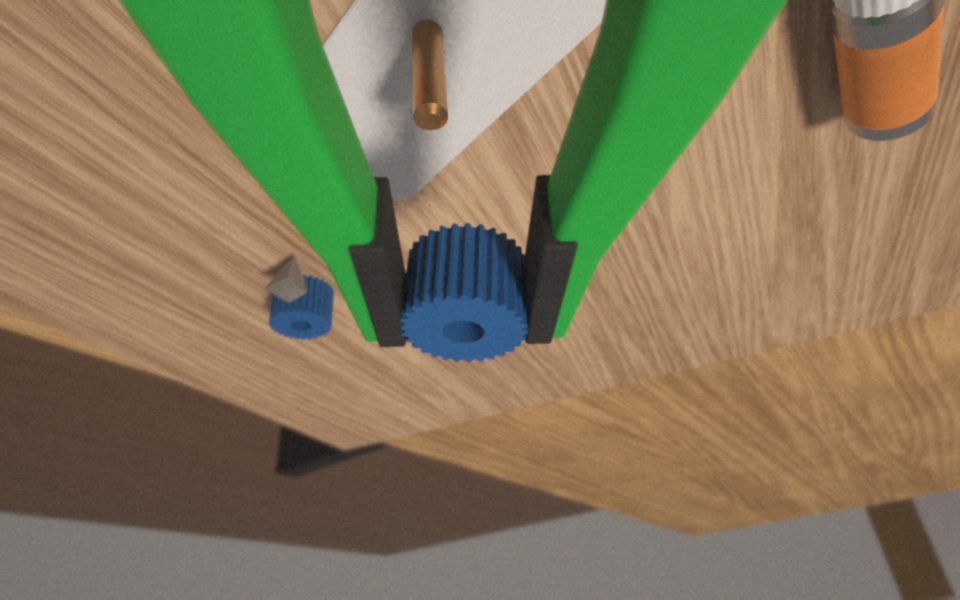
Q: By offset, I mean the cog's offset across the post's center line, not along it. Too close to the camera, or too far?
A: Too far.

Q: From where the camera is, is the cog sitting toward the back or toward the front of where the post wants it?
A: back

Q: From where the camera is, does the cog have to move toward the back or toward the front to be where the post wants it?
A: front

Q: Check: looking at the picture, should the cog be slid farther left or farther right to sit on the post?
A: Farther left

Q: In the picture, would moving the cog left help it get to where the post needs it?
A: Yes

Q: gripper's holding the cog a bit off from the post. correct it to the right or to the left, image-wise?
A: to the left

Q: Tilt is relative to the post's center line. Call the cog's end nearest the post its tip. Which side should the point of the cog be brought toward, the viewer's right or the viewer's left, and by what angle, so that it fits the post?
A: The viewer's left, 6°

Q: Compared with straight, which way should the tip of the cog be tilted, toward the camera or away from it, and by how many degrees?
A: Toward the camera, 2°
